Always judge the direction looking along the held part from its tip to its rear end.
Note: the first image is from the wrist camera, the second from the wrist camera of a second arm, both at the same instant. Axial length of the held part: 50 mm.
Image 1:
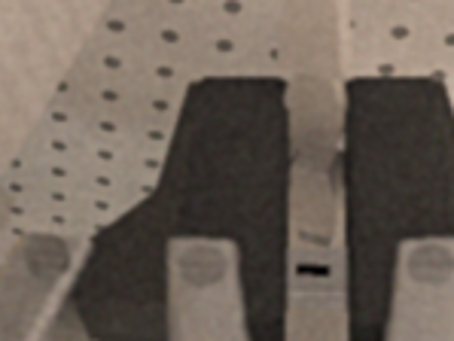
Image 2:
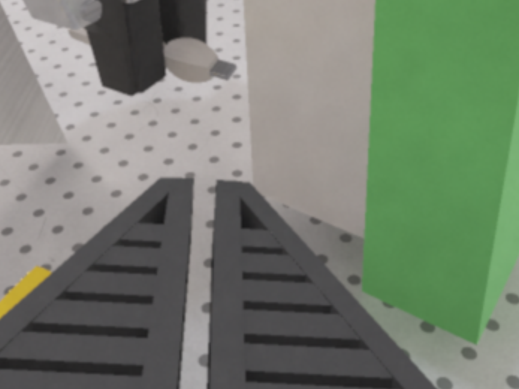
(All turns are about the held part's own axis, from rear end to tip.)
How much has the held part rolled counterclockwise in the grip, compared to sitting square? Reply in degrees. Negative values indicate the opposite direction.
18

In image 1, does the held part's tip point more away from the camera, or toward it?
Away
